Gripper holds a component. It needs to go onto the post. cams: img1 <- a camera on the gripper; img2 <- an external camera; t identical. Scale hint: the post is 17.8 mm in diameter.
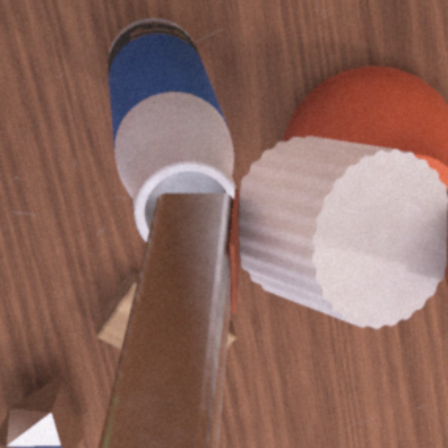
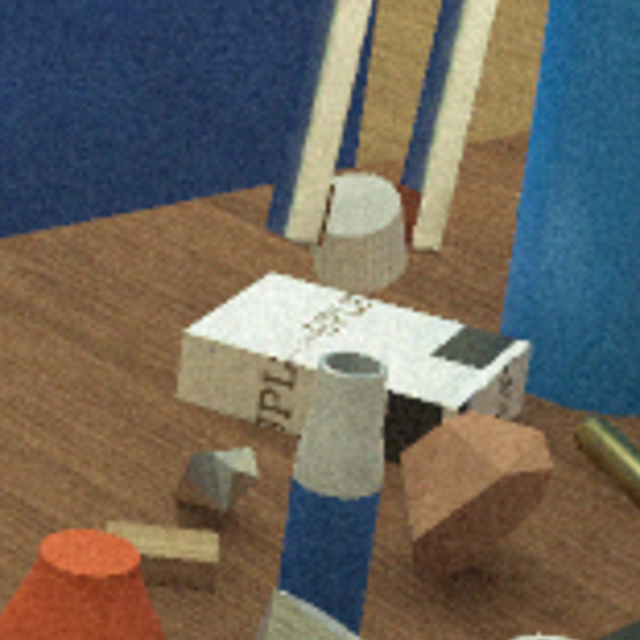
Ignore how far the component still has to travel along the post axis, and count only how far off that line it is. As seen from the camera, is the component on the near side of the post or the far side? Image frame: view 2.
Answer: near

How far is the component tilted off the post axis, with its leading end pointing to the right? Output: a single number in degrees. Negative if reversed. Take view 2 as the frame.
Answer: 10.6

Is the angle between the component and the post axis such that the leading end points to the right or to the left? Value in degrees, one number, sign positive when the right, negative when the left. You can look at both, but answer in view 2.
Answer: 10.6

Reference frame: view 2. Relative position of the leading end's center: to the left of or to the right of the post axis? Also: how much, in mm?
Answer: Left, 2 mm

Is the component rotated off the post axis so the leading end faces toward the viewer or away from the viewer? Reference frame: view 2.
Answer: Away

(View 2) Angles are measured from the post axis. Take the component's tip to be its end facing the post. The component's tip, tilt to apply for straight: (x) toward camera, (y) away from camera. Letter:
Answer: x

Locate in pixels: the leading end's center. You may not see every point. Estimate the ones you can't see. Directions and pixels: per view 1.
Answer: [301, 216]

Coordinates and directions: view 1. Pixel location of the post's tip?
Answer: [188, 211]

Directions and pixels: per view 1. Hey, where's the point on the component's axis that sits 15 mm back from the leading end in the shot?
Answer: [368, 234]

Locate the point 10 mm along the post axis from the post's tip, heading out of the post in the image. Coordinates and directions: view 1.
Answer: [193, 236]

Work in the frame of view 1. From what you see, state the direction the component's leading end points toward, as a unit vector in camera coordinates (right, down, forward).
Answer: [-0.55, -0.12, 0.83]

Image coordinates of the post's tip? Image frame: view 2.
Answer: [353, 363]

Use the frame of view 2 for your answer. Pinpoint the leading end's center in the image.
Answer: [360, 261]

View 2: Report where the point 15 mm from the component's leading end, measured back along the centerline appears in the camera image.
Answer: [355, 216]

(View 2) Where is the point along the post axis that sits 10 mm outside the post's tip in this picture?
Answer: [358, 327]

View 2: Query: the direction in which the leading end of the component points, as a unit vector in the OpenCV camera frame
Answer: [0.17, 0.72, 0.67]

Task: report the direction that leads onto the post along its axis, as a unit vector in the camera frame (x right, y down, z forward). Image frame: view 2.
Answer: [-0.08, 0.93, 0.36]

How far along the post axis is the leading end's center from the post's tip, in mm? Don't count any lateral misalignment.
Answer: 34 mm

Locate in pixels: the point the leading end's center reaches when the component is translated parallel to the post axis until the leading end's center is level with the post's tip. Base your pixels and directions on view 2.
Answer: [342, 390]

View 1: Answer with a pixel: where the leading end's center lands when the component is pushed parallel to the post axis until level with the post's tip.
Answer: [263, 135]
